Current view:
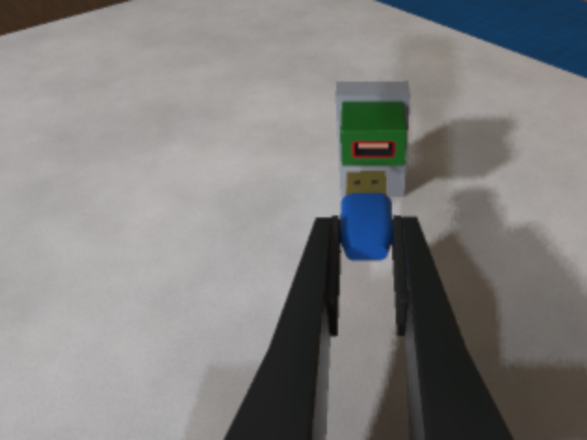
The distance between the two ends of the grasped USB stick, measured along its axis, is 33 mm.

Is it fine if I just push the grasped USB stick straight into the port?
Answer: No. Shift the grasped USB stick 2.5 mm right. Then slide it straight in.
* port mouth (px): (373, 149)
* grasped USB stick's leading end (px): (366, 176)
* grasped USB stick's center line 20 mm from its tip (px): (366, 220)
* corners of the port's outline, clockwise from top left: (354, 143), (392, 142), (392, 155), (354, 156)
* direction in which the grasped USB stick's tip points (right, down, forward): [0.00, -0.70, 0.72]
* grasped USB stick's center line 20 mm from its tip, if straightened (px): (366, 220)
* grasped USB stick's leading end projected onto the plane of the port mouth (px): (365, 149)
